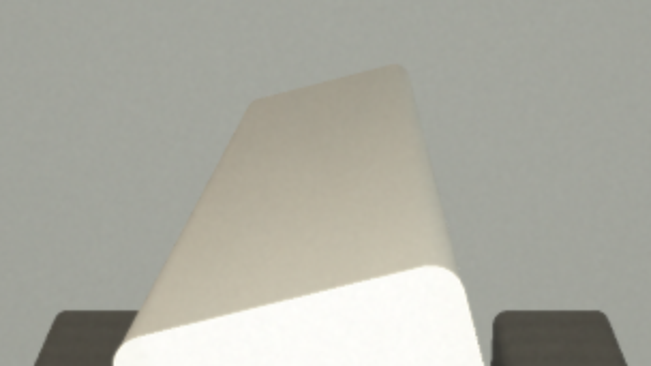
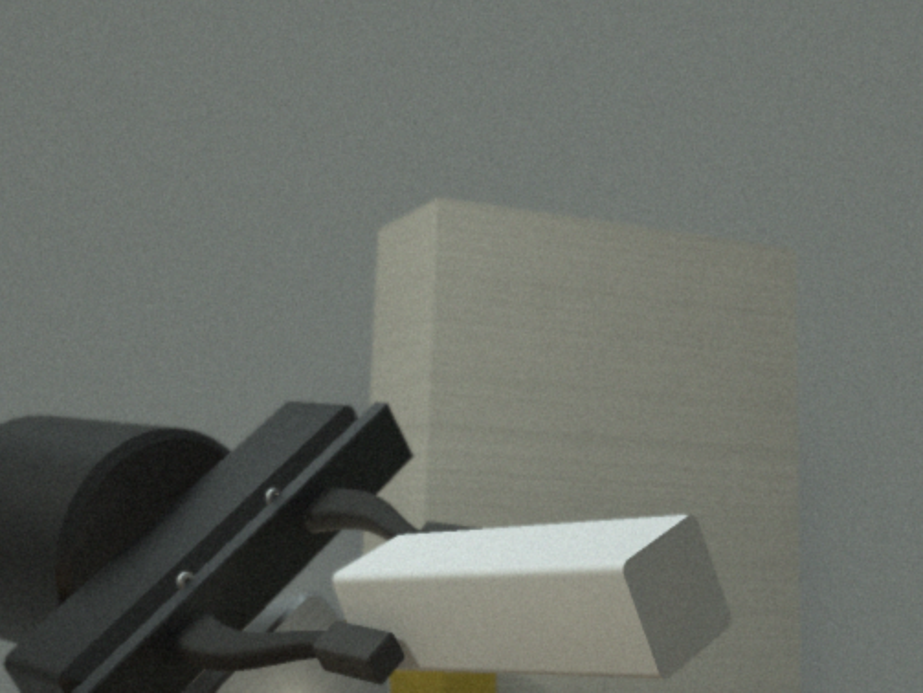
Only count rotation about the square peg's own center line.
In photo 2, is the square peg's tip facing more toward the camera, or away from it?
Toward

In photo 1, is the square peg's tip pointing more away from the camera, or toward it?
Away

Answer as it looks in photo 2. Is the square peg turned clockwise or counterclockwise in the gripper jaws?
Clockwise
